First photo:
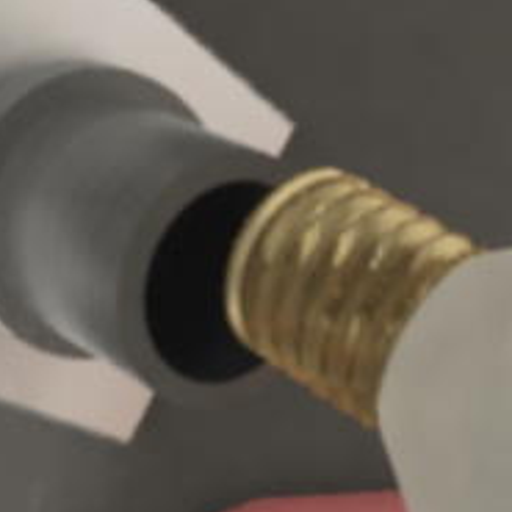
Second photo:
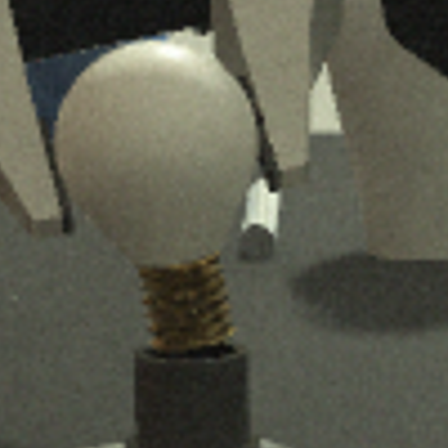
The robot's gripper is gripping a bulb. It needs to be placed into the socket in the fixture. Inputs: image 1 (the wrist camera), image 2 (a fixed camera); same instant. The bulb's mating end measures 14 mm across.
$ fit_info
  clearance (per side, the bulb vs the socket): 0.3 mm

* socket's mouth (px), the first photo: (234, 286)
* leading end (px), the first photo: (296, 260)
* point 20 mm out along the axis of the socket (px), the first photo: (452, 395)
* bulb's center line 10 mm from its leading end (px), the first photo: (405, 326)
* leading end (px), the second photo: (193, 341)
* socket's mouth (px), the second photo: (191, 350)
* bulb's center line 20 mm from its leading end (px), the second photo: (170, 219)
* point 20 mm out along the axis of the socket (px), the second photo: (188, 227)
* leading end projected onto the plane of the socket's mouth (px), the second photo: (194, 355)
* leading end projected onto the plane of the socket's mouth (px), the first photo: (272, 249)
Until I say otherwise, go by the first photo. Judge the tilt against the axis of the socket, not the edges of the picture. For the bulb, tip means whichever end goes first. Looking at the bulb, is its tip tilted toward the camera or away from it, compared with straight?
toward
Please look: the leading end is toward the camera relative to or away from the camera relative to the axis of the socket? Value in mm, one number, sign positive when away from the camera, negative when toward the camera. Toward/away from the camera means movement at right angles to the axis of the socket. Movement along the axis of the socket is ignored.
1.9
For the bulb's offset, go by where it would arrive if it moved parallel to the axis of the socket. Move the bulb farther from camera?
No
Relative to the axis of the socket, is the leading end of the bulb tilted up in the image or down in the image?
up
